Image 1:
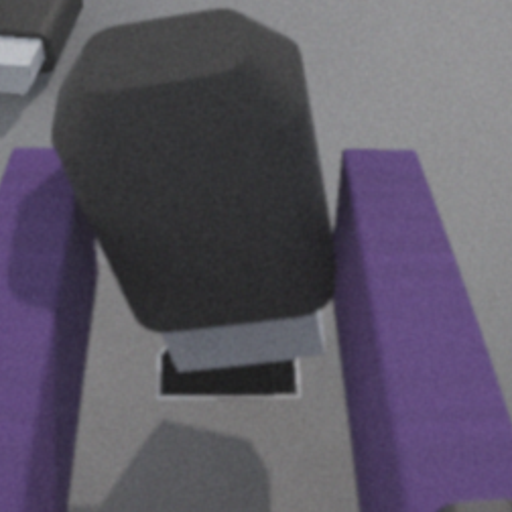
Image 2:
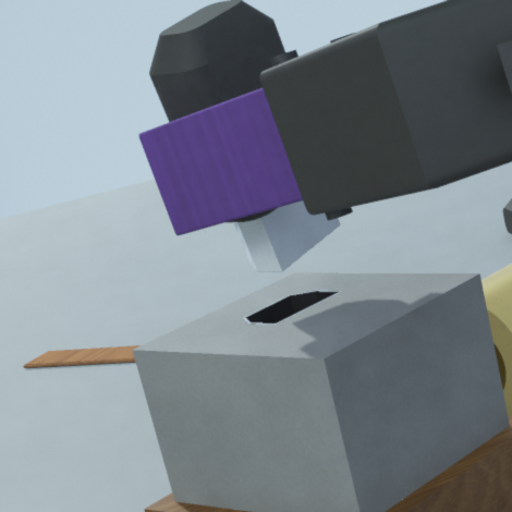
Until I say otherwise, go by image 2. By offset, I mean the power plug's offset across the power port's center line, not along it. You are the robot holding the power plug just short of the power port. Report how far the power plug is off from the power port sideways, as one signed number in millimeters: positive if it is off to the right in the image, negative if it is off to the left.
+3.6 mm
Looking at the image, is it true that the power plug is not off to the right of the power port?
No
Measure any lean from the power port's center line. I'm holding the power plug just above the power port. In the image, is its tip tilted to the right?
Yes
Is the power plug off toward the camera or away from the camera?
away from the camera
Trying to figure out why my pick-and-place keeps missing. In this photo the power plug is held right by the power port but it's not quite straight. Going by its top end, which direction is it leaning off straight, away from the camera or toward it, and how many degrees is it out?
Toward the camera, 8°
